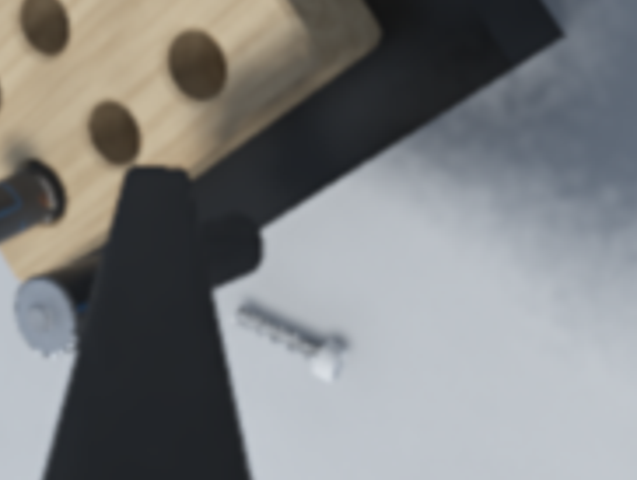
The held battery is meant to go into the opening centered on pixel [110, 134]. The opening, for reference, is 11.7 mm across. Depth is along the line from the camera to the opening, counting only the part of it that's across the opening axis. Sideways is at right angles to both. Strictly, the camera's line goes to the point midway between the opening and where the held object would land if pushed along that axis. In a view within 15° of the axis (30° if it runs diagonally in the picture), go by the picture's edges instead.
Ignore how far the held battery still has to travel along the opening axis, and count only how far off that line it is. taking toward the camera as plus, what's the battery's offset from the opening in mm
+18.9 mm
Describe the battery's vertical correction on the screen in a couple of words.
Move it up
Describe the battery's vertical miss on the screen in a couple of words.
Too far down
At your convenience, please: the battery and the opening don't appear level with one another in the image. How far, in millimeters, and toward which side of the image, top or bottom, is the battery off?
Toward the bottom, 25.1 mm
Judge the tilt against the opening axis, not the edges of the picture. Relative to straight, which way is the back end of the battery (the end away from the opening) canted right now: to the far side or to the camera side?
Camera side
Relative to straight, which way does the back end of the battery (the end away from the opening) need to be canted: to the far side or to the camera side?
Far side
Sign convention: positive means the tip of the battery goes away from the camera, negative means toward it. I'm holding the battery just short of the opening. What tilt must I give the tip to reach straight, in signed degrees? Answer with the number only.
-4
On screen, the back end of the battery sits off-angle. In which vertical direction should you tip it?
Down
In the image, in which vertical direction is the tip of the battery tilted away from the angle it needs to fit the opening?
Down
